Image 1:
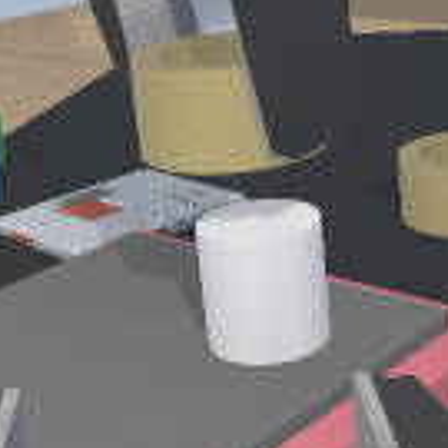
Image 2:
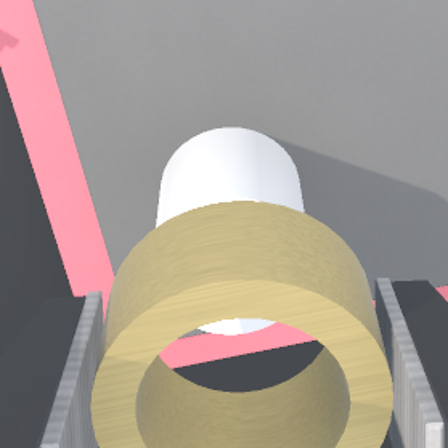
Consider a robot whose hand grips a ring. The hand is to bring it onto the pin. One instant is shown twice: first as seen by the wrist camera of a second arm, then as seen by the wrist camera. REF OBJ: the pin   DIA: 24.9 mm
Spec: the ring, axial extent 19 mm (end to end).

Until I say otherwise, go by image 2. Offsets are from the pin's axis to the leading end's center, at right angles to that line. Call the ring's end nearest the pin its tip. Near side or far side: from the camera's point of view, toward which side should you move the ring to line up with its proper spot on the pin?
Far side
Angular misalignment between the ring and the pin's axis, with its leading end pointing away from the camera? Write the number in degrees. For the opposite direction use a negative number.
0
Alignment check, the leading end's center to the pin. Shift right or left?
left
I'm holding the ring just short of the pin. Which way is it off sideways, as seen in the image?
Right.
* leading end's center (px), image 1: (236, 144)
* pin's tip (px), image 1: (257, 220)
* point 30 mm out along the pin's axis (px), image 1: (242, 72)
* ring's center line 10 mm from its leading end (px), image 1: (231, 95)
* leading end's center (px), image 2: (240, 315)
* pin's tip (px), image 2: (232, 267)
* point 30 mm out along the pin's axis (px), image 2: (234, 397)
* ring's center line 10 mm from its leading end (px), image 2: (242, 361)
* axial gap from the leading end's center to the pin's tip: 16.0 mm
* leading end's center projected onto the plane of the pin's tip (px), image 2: (238, 254)
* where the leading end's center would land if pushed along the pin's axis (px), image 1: (244, 222)
